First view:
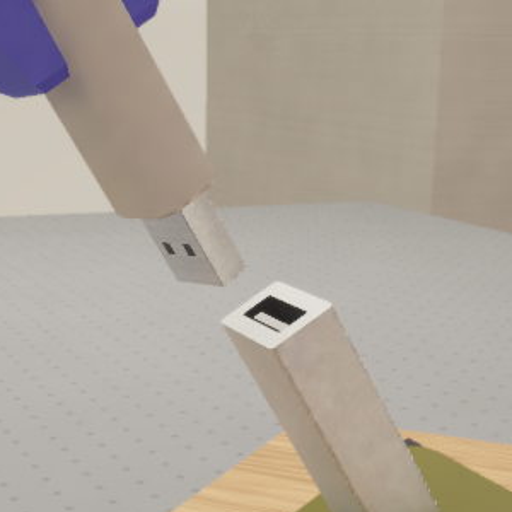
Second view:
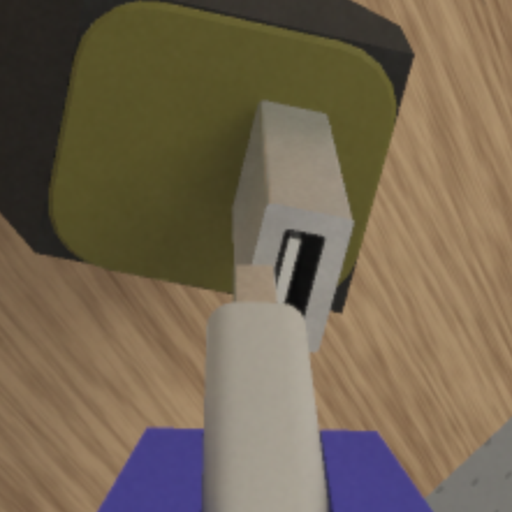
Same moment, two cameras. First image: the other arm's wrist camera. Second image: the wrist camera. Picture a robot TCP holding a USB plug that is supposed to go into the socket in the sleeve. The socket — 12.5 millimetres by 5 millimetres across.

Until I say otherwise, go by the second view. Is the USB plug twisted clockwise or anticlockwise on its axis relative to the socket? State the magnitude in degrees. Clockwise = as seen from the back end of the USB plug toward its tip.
11 deg anticlockwise

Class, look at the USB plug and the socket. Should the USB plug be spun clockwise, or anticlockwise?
clockwise

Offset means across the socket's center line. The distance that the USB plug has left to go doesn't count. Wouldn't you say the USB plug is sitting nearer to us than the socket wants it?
Yes
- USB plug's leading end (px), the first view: (212, 275)
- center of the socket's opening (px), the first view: (274, 313)
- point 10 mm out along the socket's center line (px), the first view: (240, 252)
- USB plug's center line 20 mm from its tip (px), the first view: (136, 143)
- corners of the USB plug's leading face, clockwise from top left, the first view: (177, 282), (200, 263), (248, 267), (223, 288)
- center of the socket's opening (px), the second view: (293, 279)
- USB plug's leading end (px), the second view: (252, 313)
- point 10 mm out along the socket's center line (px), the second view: (297, 318)
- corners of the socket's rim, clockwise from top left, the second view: (285, 227), (326, 236), (301, 329), (260, 321)
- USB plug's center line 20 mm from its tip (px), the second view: (256, 408)
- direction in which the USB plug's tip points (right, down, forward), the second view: [-0.04, -0.33, 0.94]
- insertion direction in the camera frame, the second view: [-0.04, -0.33, 0.94]
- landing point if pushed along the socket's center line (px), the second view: (250, 275)
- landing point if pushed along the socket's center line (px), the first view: (246, 335)

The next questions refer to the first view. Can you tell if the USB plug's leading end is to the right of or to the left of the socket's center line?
left
